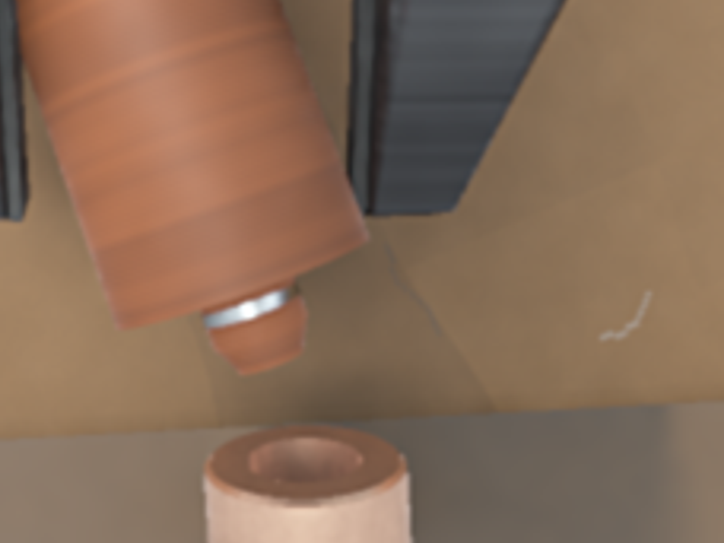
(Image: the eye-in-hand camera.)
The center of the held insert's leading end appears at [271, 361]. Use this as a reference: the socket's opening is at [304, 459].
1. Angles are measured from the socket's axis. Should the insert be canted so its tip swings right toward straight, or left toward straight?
Left
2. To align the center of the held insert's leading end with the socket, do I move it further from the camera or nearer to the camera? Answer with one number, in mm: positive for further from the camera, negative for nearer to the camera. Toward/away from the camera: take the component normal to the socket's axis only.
1.3
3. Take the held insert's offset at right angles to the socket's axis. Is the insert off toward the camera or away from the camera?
toward the camera
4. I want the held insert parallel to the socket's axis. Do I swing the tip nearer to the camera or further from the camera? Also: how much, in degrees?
Further, 8°
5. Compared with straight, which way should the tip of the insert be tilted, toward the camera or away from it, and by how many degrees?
Away from the camera, 8°
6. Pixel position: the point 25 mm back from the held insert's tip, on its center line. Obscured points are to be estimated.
[156, 43]
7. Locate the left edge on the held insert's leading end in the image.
[239, 373]
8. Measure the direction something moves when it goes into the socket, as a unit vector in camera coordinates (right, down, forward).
[0.06, 1.00, 0.06]
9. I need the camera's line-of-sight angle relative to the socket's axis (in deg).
68°
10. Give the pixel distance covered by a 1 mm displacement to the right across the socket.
13.5
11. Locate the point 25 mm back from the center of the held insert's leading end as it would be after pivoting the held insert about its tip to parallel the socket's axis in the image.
[251, 20]
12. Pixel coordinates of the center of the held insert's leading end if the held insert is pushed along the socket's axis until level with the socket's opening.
[277, 467]
